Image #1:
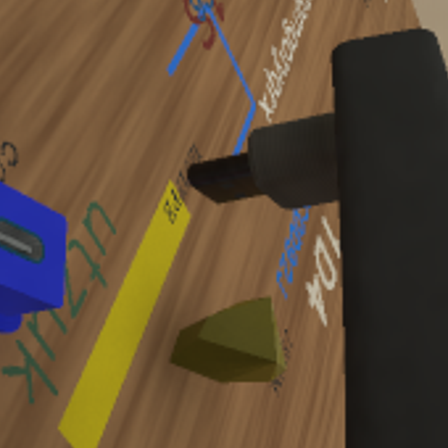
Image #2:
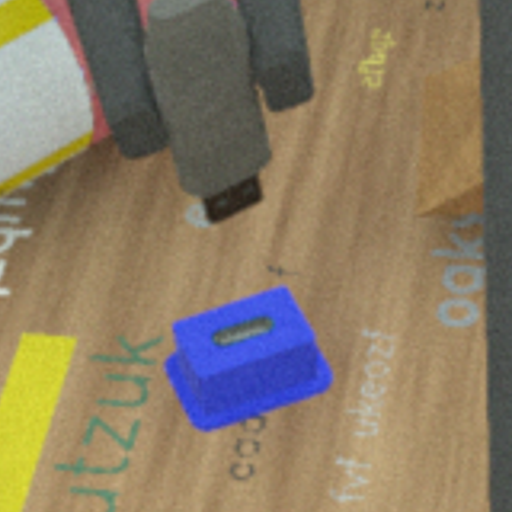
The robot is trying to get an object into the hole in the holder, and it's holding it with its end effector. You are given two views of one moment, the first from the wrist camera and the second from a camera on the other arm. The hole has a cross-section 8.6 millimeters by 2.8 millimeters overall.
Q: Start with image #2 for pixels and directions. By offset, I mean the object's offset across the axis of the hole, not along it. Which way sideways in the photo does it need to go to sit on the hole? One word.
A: left
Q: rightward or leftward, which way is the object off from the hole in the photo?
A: rightward
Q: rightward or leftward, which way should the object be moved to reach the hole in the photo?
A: leftward
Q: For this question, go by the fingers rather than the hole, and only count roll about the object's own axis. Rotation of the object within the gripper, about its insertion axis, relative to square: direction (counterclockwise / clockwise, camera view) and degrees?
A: counterclockwise, 18°
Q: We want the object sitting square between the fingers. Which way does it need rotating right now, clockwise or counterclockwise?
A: It needs rotating clockwise, by 18°.
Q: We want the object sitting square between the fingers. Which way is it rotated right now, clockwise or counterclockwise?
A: Right now it's rotated counterclockwise, by 18°.
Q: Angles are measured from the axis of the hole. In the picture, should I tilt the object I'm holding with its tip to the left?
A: Yes
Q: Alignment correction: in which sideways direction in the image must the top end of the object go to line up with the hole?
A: Right
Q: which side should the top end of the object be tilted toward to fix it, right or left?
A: right
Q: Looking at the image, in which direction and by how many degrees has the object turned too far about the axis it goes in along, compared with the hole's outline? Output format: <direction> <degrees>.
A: counterclockwise 6
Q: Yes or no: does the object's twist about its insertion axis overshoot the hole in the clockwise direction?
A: No
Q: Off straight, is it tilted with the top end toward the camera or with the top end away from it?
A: Top toward
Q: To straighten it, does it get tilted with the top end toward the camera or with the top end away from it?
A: Top away
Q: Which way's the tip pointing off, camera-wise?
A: Away from the camera.
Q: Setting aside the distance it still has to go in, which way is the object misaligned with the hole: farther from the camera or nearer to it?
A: Nearer
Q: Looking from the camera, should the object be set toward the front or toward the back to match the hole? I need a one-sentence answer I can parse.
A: It should be set toward the back.
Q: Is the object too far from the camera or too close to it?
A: Too close to the camera, by 1 mm.
